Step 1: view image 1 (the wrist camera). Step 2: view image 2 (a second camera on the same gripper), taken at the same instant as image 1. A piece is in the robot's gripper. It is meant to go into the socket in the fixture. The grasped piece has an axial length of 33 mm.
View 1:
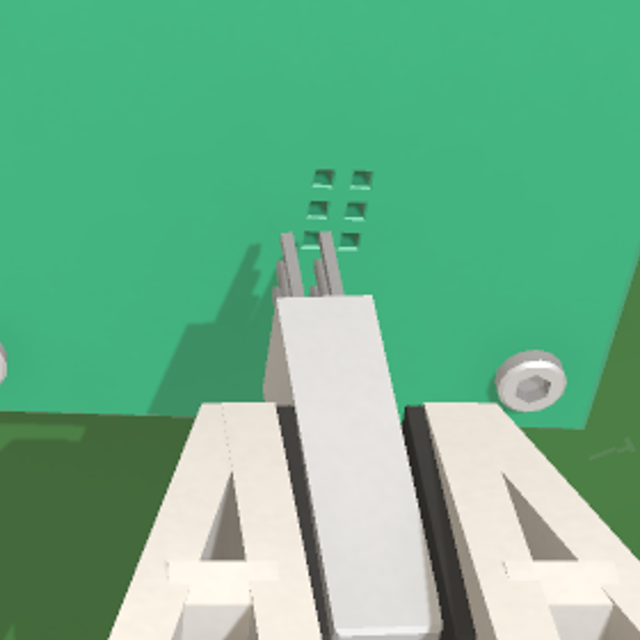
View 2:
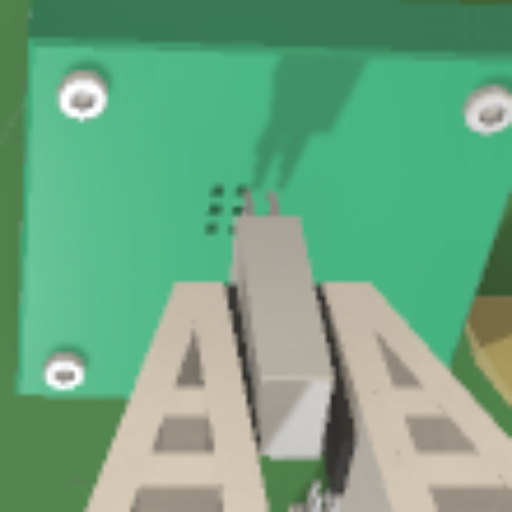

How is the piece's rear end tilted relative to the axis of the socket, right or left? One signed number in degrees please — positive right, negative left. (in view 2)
-1
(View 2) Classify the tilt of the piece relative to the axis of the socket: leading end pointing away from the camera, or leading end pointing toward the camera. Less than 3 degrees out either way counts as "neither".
away
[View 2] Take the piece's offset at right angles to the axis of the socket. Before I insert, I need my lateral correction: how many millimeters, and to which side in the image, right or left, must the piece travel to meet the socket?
3.0 mm, left
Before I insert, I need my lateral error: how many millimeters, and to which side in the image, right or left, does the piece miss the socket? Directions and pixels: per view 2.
3.0 mm, right
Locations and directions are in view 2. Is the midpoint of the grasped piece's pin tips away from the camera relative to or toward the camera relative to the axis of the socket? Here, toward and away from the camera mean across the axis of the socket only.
toward
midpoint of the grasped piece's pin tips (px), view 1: (301, 263)
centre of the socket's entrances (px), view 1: (337, 210)
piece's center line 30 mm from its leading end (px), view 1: (371, 632)
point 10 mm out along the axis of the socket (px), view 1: (355, 302)
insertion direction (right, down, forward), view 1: [0.00, -0.68, 0.73]
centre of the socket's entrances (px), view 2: (227, 210)
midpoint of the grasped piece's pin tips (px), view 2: (257, 216)
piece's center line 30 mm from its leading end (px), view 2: (287, 397)
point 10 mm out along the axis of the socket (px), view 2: (236, 272)
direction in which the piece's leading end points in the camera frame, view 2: [0.04, -0.58, 0.82]
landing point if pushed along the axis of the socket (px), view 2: (253, 196)
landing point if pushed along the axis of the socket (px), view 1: (295, 233)
